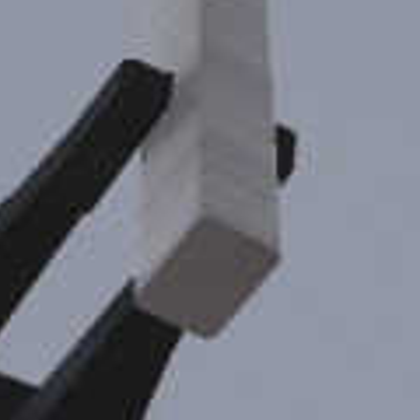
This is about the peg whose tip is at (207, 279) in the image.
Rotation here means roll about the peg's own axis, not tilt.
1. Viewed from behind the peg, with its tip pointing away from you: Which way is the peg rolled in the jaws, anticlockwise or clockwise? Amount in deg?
anticlockwise, 6°

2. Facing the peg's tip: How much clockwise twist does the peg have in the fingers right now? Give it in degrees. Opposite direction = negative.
6

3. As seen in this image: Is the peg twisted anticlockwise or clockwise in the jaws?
clockwise
